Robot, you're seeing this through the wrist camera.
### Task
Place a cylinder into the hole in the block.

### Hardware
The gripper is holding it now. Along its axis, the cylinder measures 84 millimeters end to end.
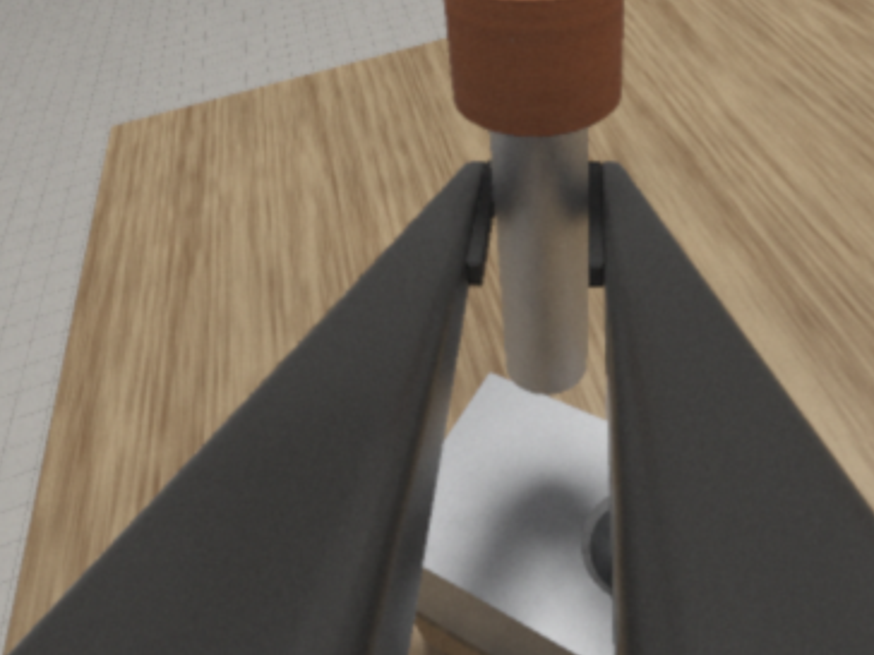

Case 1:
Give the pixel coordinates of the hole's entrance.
(635, 543)
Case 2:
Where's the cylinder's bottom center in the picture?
(546, 368)
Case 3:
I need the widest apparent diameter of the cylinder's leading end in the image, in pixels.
63 px
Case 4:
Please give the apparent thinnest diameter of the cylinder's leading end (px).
49 px
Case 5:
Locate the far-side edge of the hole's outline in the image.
(627, 497)
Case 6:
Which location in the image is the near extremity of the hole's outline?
(644, 593)
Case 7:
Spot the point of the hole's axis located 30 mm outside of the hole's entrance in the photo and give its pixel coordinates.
(628, 470)
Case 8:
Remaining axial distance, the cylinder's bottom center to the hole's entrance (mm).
37.8 mm
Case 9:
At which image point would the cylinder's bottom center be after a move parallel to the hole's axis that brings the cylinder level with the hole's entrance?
(565, 466)
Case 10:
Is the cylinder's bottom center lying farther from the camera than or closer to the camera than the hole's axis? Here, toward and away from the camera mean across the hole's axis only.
farther
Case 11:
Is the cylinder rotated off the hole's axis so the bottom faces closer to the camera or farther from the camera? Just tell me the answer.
closer
